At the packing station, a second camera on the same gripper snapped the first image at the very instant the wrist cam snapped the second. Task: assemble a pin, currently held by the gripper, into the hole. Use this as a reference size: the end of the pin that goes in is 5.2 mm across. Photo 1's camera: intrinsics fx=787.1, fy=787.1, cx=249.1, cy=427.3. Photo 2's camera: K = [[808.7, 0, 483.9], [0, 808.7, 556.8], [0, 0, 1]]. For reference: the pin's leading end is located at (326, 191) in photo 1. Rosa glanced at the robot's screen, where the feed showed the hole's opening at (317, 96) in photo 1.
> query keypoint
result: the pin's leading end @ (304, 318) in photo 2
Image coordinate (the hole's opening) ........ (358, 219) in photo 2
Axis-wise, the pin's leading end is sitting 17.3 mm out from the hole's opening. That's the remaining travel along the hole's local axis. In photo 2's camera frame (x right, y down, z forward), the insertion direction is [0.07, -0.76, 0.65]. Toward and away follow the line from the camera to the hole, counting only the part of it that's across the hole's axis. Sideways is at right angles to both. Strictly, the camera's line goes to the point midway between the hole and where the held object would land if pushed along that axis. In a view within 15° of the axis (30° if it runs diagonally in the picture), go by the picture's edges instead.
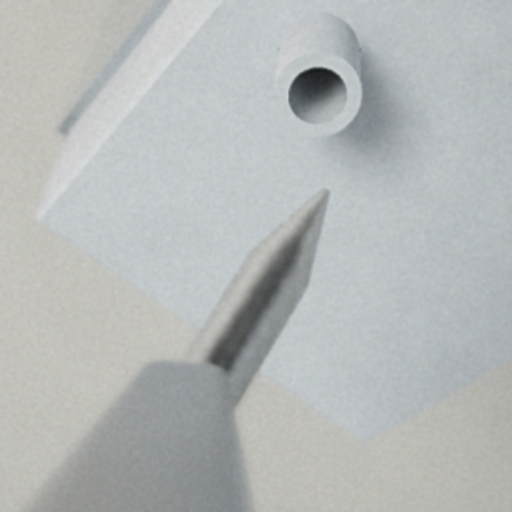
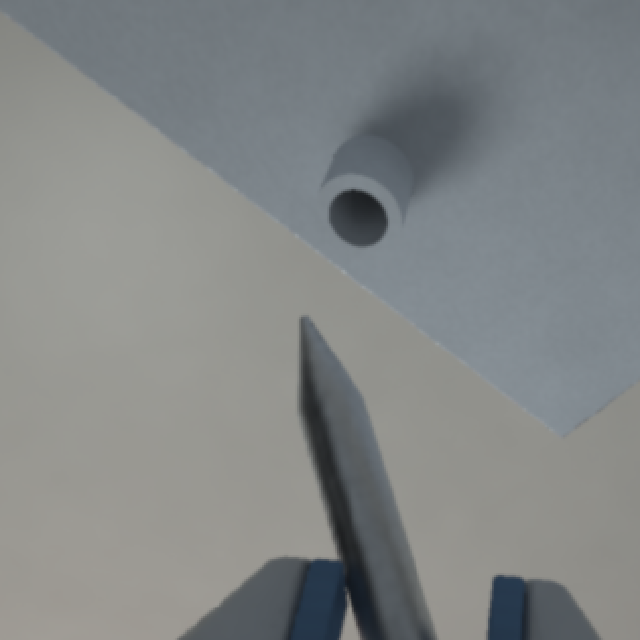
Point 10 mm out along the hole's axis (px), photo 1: (316, 154)
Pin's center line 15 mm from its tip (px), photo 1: (229, 350)
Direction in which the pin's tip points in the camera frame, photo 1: [0.49, -0.84, 0.25]
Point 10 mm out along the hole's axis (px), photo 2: (338, 277)
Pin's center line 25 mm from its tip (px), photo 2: (395, 625)
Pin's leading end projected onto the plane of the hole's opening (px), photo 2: (344, 210)
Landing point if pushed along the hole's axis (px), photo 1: (326, 84)

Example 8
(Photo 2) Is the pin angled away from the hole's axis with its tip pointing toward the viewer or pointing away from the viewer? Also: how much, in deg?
Toward, 16 deg

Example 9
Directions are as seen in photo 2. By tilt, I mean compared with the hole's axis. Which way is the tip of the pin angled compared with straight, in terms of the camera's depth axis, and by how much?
Toward the camera, 16°

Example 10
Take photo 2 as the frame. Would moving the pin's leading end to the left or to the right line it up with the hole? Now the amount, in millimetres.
Right, 1.4 mm

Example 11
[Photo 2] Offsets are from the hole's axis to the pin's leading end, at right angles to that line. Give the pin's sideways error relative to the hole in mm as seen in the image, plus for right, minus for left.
-1.4 mm

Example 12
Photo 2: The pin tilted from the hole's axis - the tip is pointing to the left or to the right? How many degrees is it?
Left, 31 deg

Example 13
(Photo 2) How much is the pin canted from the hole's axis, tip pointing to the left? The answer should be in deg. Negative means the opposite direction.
31

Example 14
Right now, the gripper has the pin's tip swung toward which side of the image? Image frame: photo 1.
Right

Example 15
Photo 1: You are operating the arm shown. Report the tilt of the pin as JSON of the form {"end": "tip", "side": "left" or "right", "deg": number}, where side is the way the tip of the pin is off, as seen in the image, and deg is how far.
{"end": "tip", "side": "right", "deg": 27}

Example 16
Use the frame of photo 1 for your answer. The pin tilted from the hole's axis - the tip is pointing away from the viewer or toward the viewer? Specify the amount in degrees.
Toward, 22 deg

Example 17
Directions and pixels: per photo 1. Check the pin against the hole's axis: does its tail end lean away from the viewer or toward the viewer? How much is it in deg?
Away, 22 deg

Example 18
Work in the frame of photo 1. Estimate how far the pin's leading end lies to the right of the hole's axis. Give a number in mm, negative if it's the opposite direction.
0.8

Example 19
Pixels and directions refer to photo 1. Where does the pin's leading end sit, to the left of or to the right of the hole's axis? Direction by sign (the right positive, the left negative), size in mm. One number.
0.8
